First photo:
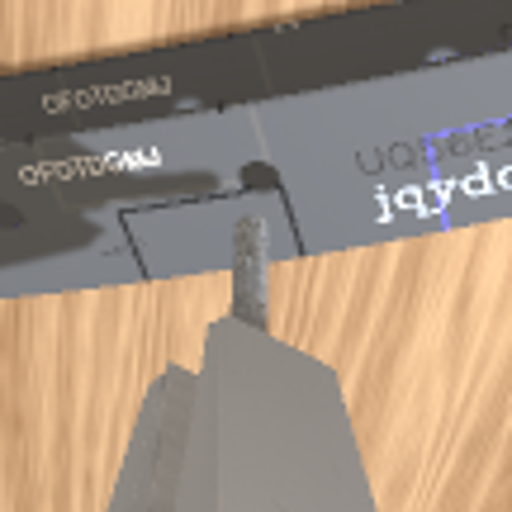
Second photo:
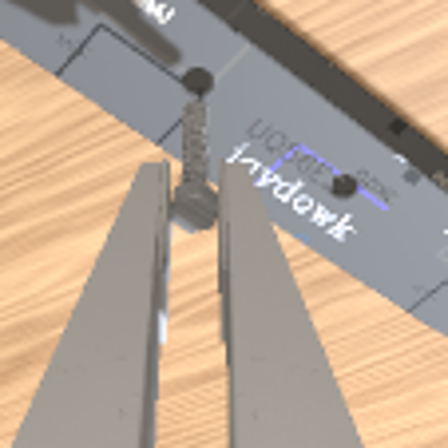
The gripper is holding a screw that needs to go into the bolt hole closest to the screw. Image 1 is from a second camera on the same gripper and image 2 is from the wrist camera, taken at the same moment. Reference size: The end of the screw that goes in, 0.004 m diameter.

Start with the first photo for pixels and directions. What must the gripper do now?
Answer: It's lined up and straight, so guide it straight in.

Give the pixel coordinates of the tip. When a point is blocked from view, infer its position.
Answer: (252, 227)

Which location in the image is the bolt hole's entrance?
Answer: (257, 179)

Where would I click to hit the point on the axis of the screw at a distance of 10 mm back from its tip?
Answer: (250, 285)

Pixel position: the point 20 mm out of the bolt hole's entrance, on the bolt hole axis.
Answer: (253, 291)

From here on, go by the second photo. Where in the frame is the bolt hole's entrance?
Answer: (197, 82)

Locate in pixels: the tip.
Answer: (196, 110)

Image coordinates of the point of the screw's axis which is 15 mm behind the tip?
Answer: (195, 166)

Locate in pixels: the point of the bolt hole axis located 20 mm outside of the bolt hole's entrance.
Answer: (196, 152)

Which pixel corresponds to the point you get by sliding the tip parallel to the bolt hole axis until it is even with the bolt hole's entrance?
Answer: (196, 79)

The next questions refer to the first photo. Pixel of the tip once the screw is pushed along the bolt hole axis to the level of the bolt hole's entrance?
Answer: (254, 178)

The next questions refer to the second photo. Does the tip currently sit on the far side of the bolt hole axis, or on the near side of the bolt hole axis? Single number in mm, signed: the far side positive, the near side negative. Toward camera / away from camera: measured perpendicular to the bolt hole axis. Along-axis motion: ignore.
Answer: 0
